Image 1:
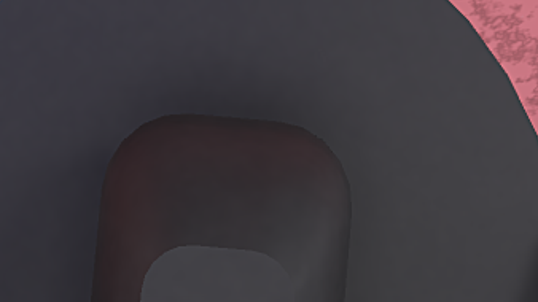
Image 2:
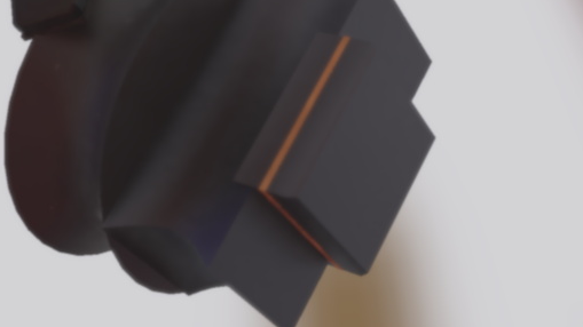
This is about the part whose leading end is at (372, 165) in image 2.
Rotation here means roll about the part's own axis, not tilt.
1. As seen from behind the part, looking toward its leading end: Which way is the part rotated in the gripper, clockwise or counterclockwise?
clockwise
